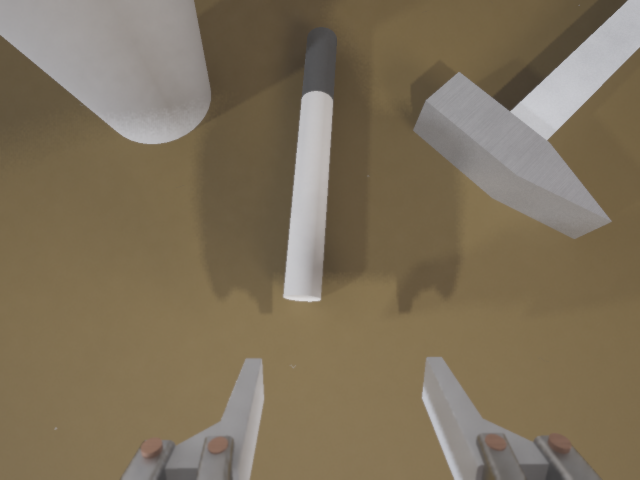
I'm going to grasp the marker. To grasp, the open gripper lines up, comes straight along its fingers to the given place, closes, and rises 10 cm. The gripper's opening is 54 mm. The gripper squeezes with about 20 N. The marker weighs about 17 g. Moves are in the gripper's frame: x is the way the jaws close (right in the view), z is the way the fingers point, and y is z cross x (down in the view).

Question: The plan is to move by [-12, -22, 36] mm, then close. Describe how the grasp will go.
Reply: It slips out of the fingers as they lift.

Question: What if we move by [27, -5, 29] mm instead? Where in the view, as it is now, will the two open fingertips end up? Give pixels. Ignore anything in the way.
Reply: [338, 322] and [470, 322]

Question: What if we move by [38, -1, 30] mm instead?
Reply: [363, 330] and [494, 329]

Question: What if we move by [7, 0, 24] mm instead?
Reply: [289, 340] and [426, 339]
